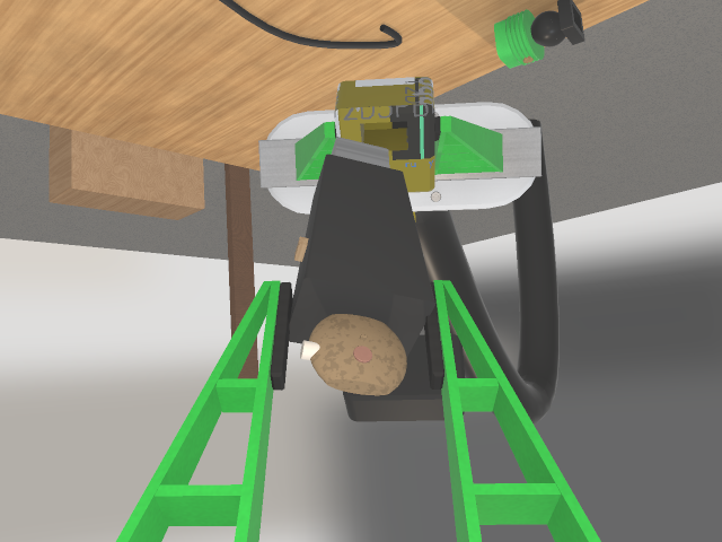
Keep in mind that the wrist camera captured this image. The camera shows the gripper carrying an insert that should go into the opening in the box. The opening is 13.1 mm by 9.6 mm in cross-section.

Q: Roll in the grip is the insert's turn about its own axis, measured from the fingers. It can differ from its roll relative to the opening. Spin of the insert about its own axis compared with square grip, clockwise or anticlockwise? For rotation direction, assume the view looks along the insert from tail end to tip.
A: clockwise
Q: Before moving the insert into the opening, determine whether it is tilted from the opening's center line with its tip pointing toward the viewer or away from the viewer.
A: away
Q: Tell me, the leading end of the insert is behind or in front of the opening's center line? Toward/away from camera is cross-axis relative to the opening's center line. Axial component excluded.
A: in front
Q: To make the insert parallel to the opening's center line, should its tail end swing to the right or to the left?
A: left
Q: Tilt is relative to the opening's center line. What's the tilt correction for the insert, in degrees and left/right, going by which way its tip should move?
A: 3° right
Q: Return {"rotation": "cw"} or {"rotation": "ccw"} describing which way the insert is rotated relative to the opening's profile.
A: {"rotation": "cw"}
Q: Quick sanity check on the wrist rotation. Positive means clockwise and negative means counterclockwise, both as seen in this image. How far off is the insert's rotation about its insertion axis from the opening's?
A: 21°
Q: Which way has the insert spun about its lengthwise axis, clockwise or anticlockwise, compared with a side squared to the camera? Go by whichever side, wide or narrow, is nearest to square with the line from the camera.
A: clockwise
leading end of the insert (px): (357, 157)
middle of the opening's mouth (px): (384, 137)
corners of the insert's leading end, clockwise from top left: (337, 136), (386, 148), (376, 177), (328, 166)
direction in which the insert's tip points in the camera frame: [0.00, -0.70, 0.71]
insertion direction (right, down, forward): [0.04, -0.72, 0.69]
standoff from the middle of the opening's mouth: 26.5 mm
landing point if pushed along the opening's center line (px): (361, 97)
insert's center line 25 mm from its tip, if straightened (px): (351, 228)
